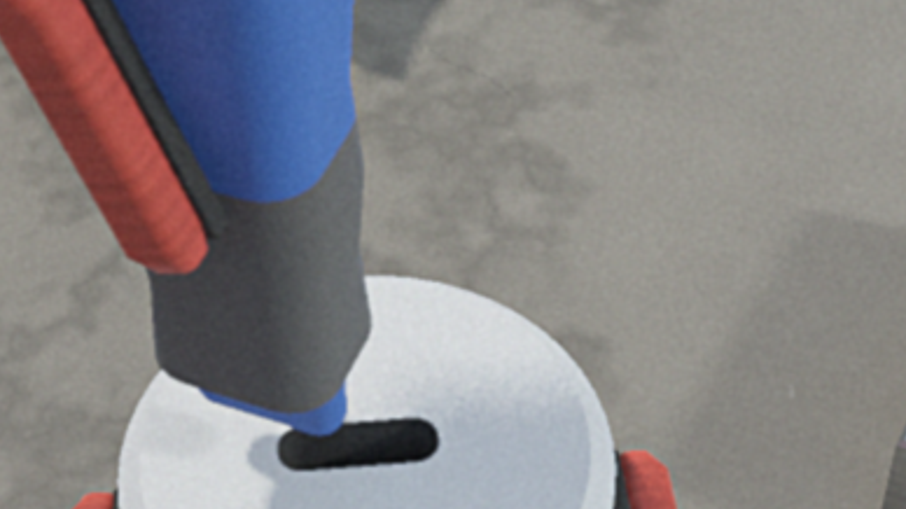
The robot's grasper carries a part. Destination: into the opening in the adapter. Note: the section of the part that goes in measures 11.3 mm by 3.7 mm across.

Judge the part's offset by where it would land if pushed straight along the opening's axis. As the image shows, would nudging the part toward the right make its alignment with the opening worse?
No
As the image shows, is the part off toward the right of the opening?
No
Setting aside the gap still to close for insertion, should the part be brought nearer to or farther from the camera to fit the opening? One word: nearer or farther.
nearer
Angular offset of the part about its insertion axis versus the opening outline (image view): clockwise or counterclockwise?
clockwise
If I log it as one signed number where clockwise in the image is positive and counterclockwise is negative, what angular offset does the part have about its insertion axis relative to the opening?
27°
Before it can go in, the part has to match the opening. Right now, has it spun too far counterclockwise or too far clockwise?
clockwise
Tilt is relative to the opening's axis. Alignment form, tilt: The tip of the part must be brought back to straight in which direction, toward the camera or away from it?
The tip must be brought back 2° away from the camera.
